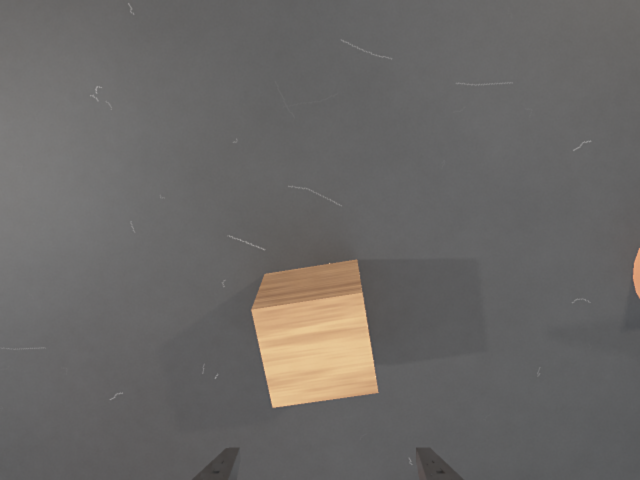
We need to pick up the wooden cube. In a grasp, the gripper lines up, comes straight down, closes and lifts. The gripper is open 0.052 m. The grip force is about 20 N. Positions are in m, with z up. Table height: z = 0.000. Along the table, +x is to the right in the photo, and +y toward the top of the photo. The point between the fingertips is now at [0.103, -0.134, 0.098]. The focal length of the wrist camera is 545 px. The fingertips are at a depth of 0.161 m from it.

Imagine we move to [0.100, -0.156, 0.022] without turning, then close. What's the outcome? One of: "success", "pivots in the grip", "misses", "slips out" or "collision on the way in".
slips out

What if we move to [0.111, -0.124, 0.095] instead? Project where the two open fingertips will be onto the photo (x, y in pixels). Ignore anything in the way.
[270, 416] and [445, 416]

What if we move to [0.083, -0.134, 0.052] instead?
[209, 374] and [346, 374]
